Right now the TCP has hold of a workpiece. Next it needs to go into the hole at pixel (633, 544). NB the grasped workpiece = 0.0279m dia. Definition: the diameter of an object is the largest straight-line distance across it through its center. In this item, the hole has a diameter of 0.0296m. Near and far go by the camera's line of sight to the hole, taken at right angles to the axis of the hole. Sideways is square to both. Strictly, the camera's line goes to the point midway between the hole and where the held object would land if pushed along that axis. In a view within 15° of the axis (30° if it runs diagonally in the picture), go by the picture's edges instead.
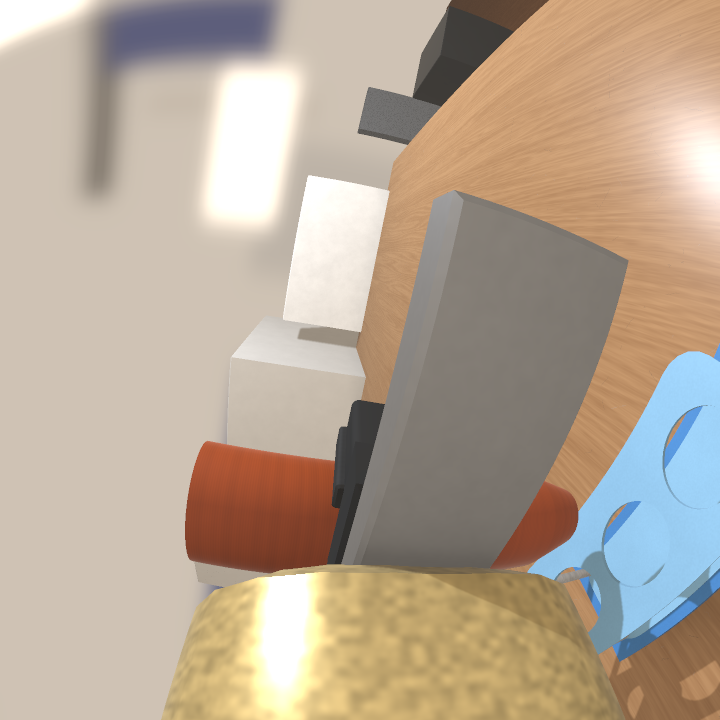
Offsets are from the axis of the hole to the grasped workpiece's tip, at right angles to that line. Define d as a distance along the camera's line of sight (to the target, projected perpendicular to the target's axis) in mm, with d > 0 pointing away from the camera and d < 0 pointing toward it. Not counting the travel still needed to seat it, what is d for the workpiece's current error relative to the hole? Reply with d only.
12.5
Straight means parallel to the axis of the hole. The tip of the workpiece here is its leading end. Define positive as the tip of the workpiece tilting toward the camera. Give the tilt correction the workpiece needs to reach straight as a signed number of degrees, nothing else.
4
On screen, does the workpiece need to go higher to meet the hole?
No
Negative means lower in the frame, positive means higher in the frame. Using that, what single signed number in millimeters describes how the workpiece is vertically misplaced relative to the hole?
+14.6 mm
